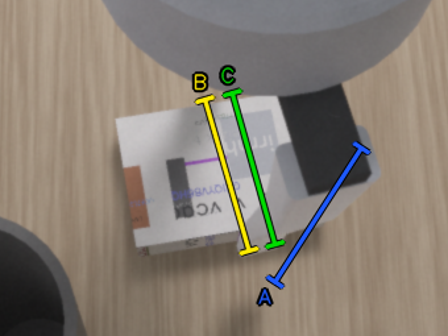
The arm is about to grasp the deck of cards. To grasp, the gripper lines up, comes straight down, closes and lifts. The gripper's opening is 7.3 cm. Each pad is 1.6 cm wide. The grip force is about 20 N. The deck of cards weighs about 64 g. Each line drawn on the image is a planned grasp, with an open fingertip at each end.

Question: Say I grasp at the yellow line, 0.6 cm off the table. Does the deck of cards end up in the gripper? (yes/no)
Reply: yes
